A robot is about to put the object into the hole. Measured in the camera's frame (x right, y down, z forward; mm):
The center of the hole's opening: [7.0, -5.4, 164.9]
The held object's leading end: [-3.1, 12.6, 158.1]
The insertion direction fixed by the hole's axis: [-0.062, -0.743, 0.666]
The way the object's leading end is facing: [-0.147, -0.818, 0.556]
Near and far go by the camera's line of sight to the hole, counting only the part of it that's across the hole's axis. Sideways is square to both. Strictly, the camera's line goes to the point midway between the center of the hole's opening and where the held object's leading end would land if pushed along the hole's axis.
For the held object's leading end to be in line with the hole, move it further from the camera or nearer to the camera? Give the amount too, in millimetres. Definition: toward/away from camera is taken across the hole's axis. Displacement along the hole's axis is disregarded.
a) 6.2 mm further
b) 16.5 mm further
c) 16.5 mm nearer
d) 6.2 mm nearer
d

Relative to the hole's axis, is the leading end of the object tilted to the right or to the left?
Left

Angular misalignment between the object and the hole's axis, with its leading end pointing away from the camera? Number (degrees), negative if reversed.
-8.0

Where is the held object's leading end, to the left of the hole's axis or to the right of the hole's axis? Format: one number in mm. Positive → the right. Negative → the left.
-11.6
